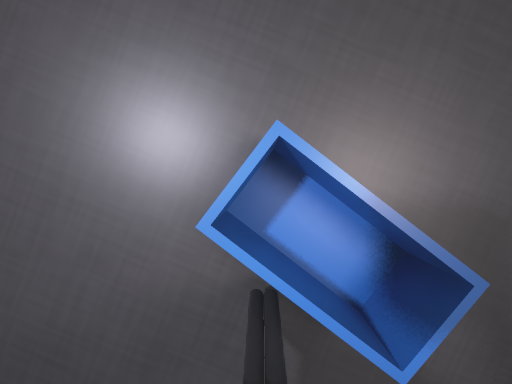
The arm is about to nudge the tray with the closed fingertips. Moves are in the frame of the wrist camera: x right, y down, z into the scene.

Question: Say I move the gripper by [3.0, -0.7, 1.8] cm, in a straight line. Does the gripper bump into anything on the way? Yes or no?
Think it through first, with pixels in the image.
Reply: Path of the gripper's tip: [263, 306] to [316, 281]
Height above the table: 1.6 cm to -0.3 cm
After 1.6 cm, a finger hits the tray at [300, 278].
Answer: Yes

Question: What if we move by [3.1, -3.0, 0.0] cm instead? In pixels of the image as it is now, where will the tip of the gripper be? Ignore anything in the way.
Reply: [325, 245]
